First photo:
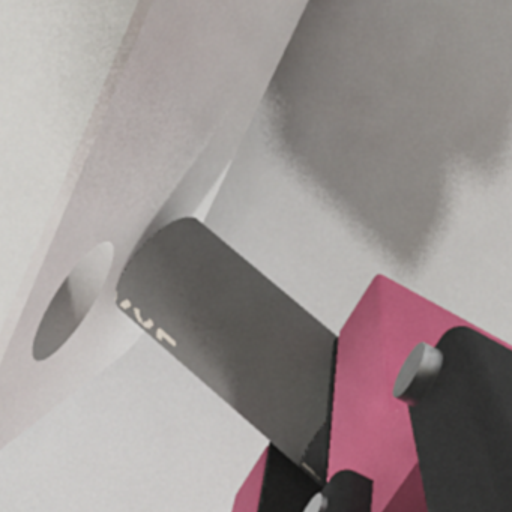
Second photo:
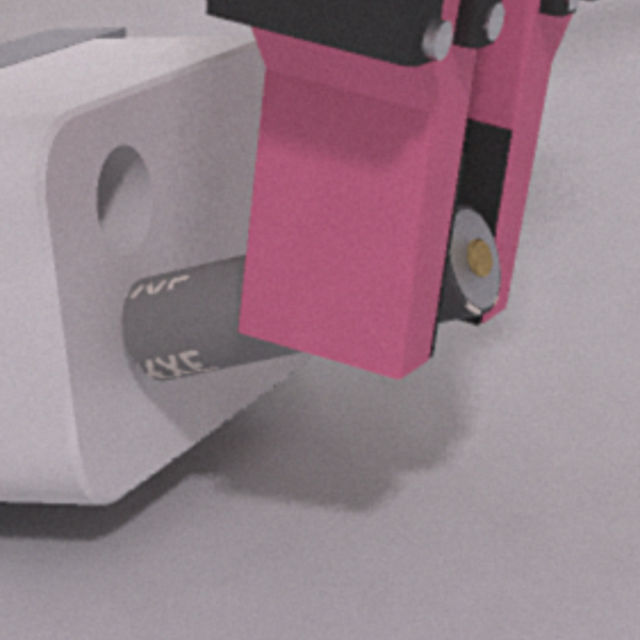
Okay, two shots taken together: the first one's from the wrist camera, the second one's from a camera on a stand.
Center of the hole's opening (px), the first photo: [73, 301]
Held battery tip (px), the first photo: [156, 262]
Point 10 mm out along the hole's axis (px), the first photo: [154, 349]
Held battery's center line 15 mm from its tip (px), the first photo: [247, 340]
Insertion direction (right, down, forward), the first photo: [-0.86, -0.51, 0.04]
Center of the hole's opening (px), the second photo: [125, 199]
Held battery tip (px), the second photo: [153, 329]
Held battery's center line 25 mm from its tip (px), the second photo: [309, 295]
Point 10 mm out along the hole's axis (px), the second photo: [193, 199]
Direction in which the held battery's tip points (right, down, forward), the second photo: [-0.91, 0.20, 0.36]
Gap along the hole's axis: 1.7 mm
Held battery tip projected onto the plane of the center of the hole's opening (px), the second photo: [142, 329]
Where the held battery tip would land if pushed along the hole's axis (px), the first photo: [145, 255]
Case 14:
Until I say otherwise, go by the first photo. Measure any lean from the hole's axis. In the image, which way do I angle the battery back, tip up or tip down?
Tip down
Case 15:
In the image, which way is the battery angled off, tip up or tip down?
Tip up
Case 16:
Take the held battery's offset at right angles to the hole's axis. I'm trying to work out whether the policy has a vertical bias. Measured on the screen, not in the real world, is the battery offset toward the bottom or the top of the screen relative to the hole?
Top
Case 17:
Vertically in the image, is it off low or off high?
High
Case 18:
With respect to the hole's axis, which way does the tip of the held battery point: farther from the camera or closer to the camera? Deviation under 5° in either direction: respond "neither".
Farther
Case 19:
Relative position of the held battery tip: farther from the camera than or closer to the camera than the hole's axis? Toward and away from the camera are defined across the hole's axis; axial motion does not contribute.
Farther
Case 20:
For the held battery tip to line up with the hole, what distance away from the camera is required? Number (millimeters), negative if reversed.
-16.0
